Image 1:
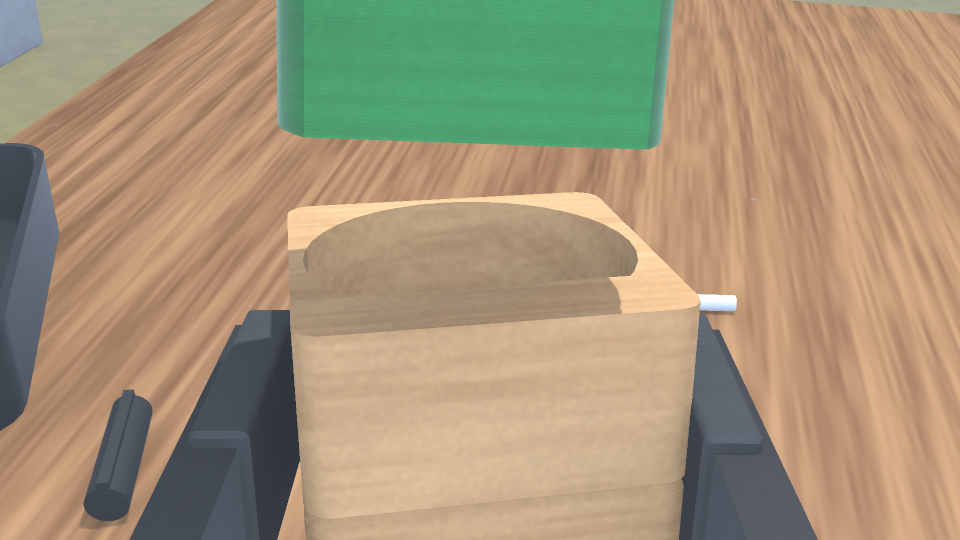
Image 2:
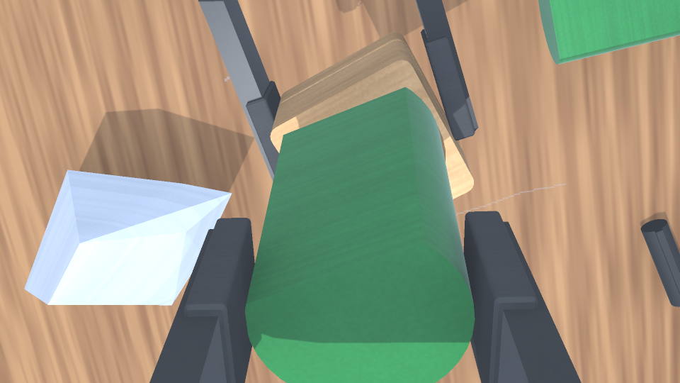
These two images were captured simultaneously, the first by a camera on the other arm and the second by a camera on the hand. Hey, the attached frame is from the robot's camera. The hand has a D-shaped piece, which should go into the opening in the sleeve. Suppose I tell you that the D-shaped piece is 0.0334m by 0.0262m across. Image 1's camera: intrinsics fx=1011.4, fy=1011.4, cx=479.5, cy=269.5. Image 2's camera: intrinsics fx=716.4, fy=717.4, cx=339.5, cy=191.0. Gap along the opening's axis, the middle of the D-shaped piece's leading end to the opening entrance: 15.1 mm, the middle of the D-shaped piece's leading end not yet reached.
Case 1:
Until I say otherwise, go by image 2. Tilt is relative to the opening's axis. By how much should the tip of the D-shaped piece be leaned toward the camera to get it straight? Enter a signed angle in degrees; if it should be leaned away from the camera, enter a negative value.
-5°
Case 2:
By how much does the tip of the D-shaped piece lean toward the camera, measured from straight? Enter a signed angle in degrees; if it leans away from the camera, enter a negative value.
5°
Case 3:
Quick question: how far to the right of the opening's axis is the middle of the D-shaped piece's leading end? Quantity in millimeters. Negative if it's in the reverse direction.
-2.6
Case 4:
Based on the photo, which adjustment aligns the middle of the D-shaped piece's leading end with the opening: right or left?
right
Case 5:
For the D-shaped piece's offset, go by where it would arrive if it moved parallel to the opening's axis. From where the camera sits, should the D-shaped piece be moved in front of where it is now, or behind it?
behind
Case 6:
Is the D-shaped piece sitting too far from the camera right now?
No
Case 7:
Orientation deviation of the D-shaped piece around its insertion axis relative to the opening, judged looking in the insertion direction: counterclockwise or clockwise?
clockwise
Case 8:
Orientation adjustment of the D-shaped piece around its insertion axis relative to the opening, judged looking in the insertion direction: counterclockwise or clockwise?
counterclockwise
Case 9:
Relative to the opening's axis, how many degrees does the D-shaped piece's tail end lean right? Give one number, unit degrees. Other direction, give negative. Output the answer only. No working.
-1
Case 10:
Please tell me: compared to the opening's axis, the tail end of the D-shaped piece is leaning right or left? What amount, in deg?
left, 1°
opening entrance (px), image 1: (470, 250)
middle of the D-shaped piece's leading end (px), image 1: (469, 126)
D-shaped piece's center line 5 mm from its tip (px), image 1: (472, 68)
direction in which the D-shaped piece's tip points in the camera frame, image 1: [-0.05, 0.96, 0.28]
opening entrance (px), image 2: (373, 160)
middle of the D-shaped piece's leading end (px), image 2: (361, 149)
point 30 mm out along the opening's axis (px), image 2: (377, 219)
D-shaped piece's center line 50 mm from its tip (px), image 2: (359, 303)
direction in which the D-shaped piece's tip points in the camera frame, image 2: [0.03, -0.51, 0.86]
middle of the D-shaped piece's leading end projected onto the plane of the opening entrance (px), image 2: (360, 124)
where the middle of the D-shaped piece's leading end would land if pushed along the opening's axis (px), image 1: (470, 284)
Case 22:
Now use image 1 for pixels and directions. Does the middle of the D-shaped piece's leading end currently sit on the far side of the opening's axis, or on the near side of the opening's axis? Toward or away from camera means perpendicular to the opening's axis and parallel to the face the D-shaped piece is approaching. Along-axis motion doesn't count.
near side
